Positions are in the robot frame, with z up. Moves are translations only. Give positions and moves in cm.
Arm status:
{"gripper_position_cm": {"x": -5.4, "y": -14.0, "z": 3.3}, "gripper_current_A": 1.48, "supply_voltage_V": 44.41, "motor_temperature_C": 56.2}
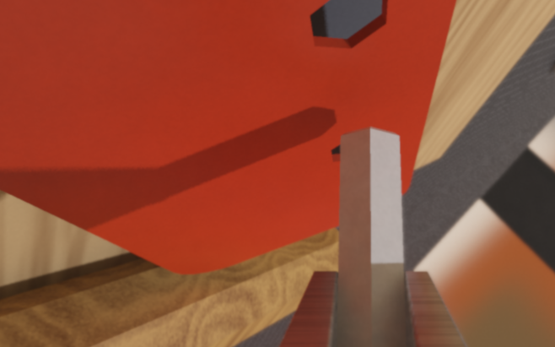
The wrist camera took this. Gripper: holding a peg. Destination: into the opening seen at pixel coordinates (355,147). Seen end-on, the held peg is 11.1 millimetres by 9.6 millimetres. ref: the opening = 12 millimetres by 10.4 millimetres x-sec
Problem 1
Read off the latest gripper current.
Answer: 1.48 A
